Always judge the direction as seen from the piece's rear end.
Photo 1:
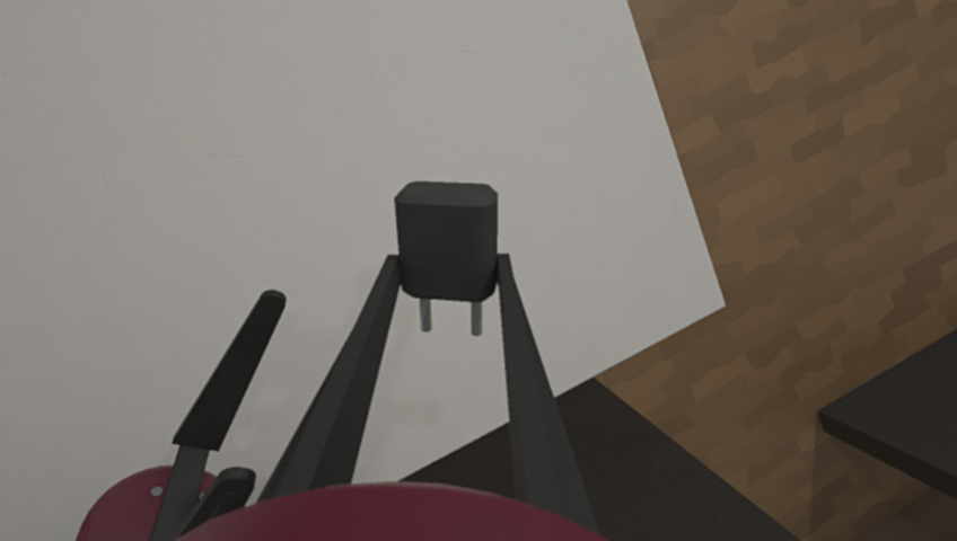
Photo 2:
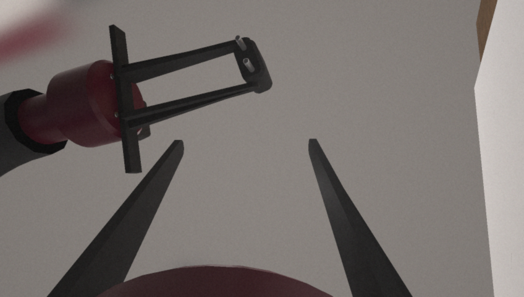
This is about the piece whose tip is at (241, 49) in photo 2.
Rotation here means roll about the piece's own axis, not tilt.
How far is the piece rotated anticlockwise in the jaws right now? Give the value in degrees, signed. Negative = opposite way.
-9
